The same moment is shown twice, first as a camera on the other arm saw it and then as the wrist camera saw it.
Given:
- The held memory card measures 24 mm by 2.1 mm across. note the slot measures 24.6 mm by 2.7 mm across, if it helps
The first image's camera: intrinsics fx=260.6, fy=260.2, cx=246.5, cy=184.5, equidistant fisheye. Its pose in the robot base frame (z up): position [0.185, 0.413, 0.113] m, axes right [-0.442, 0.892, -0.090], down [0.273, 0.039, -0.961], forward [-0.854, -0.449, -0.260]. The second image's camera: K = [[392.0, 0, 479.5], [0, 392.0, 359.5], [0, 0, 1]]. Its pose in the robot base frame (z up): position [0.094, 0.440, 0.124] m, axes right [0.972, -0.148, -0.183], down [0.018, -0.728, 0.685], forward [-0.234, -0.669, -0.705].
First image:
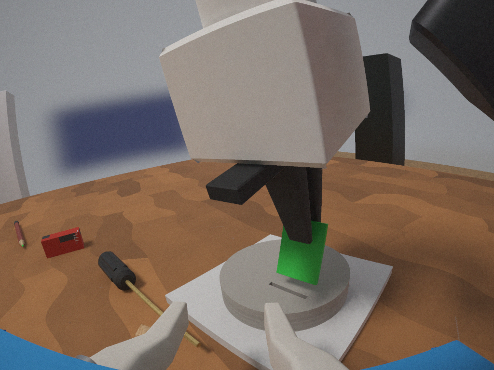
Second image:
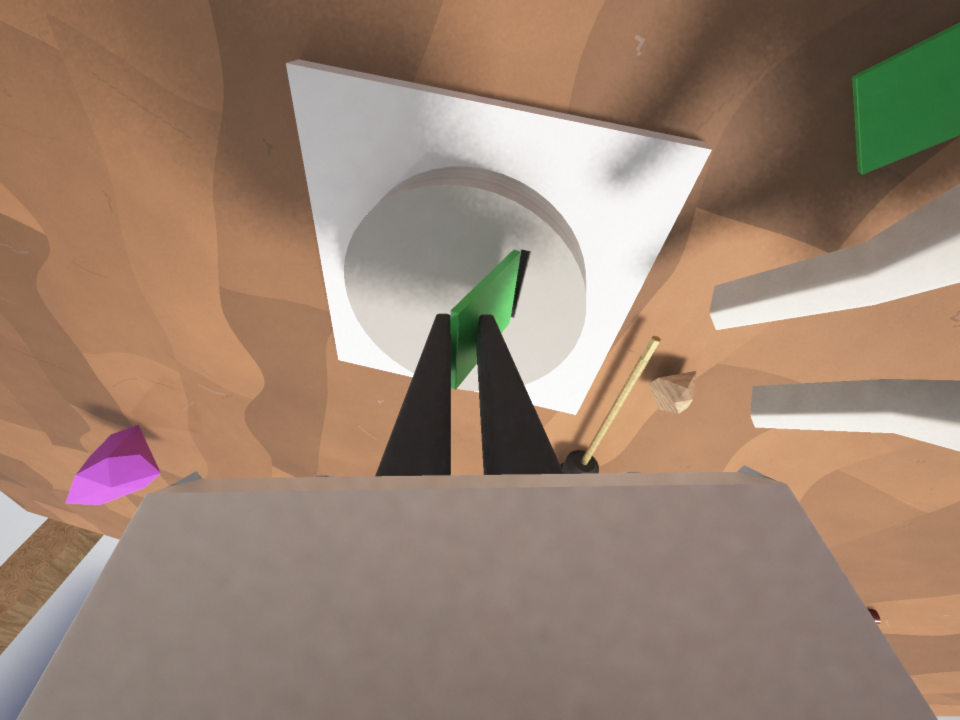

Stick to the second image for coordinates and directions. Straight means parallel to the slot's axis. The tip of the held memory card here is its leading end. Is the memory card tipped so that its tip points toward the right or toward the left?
Its tip points toward the right.

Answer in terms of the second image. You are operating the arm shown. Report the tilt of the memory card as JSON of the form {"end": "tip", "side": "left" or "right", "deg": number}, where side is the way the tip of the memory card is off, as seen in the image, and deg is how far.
{"end": "tip", "side": "right", "deg": 18}

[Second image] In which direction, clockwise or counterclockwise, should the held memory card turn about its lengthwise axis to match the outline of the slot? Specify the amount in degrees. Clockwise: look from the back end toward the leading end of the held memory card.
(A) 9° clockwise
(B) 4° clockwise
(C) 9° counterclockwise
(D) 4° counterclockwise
B

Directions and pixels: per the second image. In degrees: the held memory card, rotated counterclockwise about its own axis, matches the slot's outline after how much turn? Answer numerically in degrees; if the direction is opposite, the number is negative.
-4

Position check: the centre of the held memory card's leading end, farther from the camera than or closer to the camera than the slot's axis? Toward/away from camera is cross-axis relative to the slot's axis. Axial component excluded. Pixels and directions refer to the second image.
closer

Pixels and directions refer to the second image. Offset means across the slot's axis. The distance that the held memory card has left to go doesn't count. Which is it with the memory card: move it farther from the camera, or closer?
Move it farther from the camera, 5 mm.

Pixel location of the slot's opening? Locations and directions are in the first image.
[287, 290]

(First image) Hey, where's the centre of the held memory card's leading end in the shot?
[296, 278]

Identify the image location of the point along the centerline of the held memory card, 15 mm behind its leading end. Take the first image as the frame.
[300, 251]

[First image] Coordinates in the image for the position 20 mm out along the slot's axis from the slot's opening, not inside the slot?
[287, 259]

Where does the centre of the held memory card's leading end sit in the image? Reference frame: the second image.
[511, 288]

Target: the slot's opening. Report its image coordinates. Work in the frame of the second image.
[517, 286]

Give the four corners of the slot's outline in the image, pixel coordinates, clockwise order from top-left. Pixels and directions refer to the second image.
[521, 249], [530, 251], [513, 318], [505, 316]

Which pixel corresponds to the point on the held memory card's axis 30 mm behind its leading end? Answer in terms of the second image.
[457, 349]

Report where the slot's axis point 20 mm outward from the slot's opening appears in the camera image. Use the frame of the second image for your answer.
[508, 326]

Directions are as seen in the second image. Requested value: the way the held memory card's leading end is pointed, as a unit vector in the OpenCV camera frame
[0.48, -0.59, 0.65]

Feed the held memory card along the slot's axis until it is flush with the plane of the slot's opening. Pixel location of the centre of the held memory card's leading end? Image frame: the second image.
[515, 272]

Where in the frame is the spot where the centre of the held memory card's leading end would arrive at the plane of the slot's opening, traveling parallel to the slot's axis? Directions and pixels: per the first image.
[296, 291]

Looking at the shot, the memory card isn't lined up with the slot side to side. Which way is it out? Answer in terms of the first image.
Right

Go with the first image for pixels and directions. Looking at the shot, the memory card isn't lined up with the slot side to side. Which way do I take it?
Left
